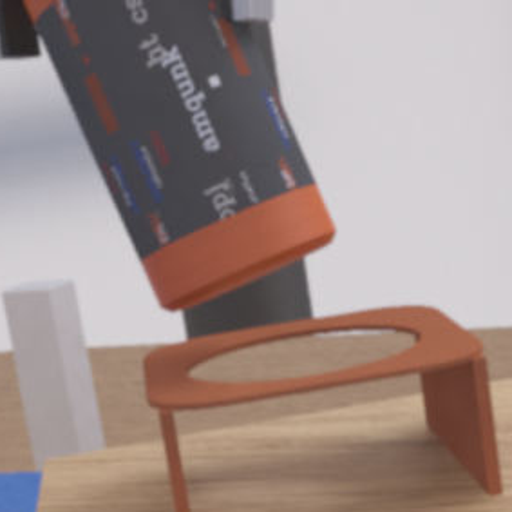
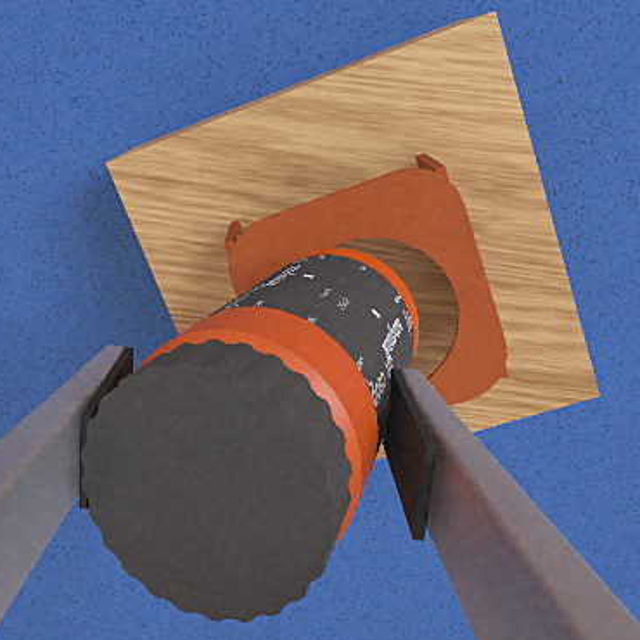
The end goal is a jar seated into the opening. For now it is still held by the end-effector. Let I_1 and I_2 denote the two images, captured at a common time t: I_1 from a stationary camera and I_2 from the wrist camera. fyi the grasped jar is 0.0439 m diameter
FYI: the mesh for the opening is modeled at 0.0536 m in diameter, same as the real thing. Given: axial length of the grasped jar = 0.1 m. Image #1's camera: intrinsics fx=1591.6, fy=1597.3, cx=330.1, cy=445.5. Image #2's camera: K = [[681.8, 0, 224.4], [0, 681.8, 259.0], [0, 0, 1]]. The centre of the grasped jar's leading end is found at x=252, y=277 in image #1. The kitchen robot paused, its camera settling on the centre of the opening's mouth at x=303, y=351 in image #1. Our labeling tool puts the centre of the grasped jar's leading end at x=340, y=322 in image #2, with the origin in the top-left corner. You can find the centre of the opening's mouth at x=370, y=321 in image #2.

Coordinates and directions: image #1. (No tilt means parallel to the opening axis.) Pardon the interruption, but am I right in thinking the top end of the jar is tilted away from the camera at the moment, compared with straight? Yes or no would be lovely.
Yes

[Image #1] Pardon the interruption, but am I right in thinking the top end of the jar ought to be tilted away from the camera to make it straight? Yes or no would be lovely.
No

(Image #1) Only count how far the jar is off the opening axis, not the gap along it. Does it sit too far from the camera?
Yes.

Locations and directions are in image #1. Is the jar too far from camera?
Yes

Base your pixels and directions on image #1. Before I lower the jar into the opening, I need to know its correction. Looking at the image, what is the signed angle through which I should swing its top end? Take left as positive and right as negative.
-15°

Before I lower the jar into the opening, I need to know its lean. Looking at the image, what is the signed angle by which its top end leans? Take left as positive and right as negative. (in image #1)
15°
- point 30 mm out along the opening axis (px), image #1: x=282, y=219
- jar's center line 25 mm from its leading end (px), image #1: x=207, y=175
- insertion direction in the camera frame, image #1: [0.14, 0.96, 0.25]
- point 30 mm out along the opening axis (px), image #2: x=384, y=362
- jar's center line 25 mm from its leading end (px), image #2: x=318, y=348
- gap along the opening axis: 17.0 mm
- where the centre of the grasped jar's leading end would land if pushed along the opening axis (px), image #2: x=335, y=302
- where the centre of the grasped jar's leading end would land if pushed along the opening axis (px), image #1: x=264, y=350
